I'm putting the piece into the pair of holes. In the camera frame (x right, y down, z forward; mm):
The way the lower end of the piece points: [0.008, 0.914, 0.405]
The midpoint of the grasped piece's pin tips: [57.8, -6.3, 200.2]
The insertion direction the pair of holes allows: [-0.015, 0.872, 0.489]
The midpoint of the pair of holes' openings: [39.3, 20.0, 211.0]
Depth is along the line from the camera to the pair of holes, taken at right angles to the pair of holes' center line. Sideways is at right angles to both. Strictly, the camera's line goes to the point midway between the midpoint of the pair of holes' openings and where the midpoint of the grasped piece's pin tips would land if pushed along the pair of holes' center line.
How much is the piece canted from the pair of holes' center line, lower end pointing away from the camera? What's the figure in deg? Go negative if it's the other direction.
-4.8

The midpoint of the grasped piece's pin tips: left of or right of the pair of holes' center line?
right

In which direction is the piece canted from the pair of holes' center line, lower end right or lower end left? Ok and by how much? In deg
right, 2.7 deg

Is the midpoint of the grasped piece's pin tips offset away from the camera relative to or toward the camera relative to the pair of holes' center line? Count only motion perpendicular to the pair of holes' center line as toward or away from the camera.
away
